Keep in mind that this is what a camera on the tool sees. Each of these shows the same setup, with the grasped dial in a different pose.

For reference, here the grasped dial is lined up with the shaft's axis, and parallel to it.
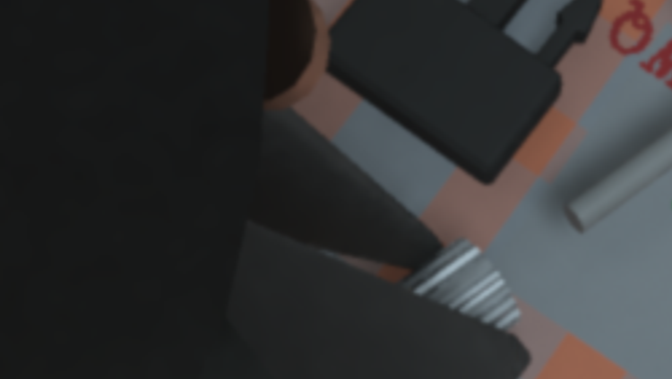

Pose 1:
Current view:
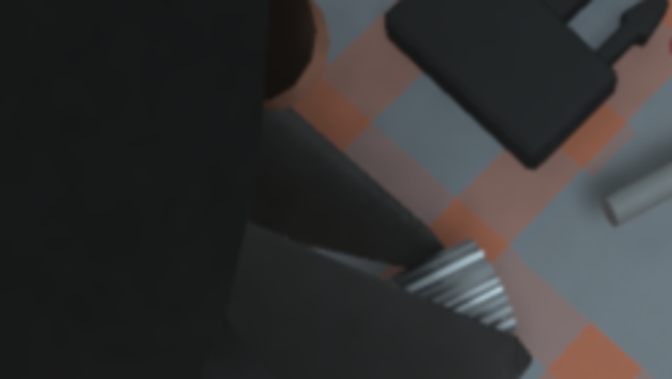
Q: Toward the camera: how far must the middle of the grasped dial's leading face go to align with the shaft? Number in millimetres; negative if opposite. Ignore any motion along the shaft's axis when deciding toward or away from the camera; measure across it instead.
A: -3.0
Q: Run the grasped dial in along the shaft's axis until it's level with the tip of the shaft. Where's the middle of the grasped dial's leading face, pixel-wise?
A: (617, 217)

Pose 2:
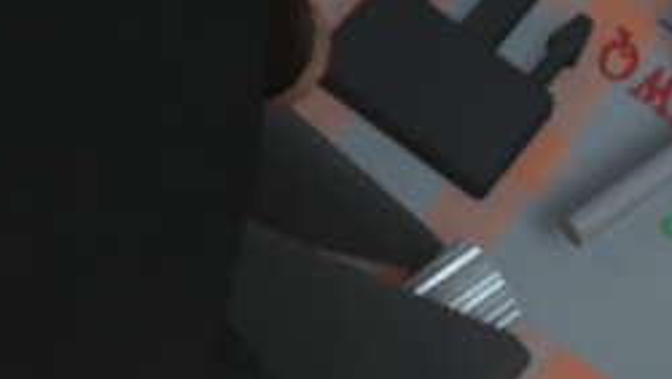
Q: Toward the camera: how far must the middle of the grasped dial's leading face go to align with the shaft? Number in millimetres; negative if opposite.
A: 0.4
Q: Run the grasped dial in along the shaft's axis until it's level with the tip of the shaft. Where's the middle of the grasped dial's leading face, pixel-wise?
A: (565, 227)
